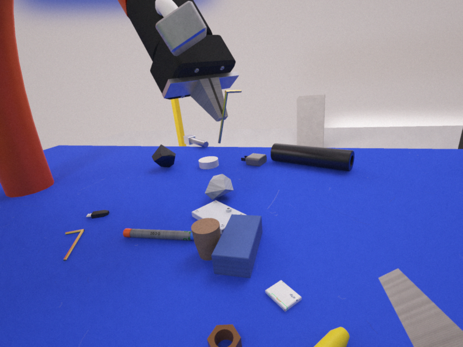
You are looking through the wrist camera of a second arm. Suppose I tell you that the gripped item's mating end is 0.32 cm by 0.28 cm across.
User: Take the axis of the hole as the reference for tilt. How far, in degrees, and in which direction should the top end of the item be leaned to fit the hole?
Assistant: 14° to the left
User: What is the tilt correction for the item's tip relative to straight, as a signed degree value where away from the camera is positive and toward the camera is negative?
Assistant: -9°
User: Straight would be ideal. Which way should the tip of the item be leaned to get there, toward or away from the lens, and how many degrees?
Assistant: Toward the lens, 9°
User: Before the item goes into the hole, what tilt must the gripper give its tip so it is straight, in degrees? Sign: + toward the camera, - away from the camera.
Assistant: +9°
